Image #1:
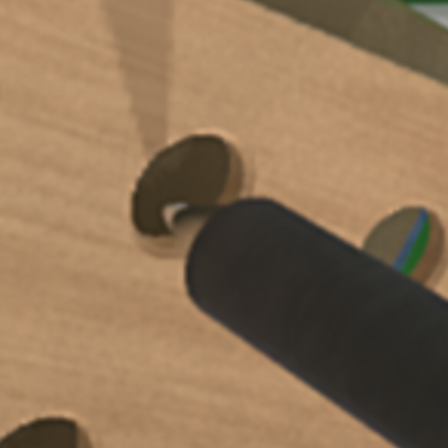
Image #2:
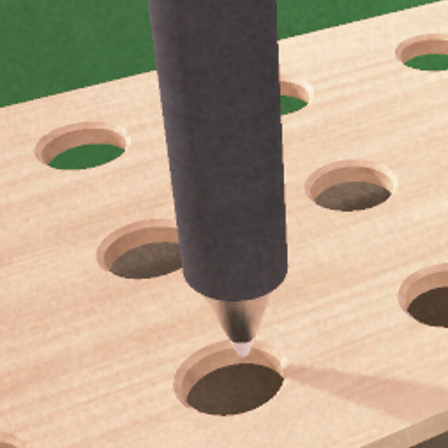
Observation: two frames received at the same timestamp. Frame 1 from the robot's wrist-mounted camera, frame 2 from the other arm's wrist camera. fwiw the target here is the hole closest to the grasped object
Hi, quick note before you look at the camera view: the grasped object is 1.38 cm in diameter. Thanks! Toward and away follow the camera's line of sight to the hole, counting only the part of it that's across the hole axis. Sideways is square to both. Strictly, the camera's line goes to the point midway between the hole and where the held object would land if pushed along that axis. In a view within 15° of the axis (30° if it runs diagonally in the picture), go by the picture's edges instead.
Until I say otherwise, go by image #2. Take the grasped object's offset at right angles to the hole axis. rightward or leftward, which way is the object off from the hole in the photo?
rightward
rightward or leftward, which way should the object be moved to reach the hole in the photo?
leftward
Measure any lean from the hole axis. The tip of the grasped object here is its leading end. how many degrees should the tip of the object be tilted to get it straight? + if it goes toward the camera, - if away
+4°
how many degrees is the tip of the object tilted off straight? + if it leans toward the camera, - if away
-4°
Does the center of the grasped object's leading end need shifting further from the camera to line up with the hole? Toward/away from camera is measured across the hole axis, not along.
No
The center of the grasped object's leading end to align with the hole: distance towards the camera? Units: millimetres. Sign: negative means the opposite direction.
2.9
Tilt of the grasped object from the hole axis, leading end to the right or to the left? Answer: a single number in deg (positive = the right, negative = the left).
-6
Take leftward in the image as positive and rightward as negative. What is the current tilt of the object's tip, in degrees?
6°
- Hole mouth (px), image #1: (193, 194)
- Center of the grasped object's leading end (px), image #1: (169, 210)
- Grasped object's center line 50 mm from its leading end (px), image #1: (419, 369)
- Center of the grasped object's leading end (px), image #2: (243, 353)
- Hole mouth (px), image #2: (232, 376)
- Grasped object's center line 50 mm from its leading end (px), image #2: (217, 55)
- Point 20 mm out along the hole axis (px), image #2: (205, 269)
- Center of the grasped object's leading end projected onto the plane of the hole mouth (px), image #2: (244, 359)
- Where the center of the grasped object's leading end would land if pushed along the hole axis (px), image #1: (163, 206)
